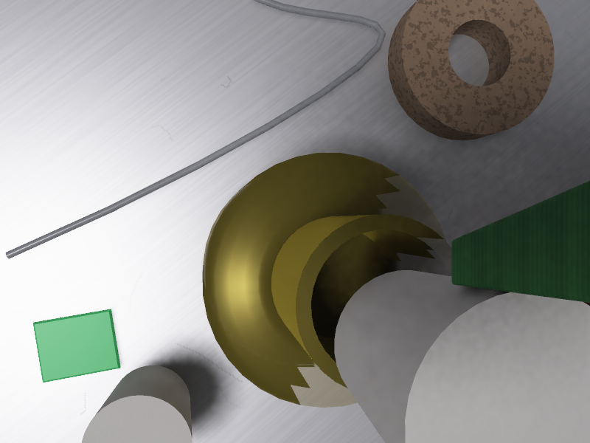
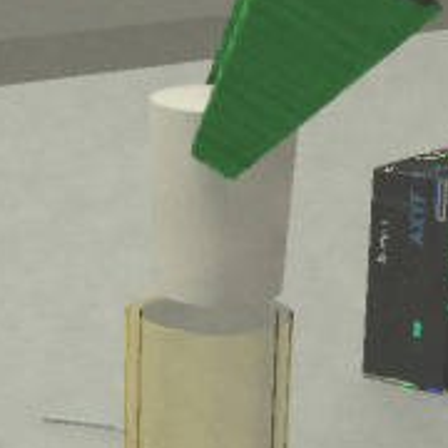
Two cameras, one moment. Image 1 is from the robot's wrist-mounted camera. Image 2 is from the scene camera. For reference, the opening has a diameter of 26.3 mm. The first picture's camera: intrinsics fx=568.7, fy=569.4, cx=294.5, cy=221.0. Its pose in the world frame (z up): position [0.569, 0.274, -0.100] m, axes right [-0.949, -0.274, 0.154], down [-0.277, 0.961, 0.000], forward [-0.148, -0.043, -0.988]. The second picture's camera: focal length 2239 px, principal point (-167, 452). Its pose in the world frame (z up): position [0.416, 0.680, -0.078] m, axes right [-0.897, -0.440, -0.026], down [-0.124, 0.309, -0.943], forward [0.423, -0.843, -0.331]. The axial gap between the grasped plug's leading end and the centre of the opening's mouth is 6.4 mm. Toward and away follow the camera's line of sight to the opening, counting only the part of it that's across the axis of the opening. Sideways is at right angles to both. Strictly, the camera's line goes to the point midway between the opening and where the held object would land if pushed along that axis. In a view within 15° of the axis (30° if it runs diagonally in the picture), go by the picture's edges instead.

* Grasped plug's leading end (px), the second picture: (217, 288)
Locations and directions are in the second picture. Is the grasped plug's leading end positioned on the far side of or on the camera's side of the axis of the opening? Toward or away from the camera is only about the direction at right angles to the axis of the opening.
Camera's side
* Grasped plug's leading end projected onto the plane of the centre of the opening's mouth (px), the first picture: (392, 335)
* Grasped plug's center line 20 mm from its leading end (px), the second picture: (221, 183)
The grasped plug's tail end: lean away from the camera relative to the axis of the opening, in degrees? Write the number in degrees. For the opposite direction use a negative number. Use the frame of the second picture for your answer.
-1
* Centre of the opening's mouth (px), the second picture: (208, 312)
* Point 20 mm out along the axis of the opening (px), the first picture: (428, 325)
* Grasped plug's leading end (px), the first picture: (405, 342)
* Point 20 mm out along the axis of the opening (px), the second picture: (211, 210)
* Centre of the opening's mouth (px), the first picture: (384, 304)
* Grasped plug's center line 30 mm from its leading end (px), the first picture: (500, 402)
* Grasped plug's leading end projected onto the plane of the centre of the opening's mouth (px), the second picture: (215, 320)
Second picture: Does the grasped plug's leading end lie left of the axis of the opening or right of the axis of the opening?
Right
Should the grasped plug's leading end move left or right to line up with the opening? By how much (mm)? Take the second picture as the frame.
Left, 1 mm
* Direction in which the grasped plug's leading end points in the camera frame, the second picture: [0.02, 0.94, 0.35]
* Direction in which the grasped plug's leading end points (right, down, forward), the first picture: [-0.17, -0.01, 0.99]
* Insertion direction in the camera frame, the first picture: [-0.15, 0.00, 0.99]
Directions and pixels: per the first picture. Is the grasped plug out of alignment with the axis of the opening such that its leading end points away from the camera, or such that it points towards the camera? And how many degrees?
Towards, 1°
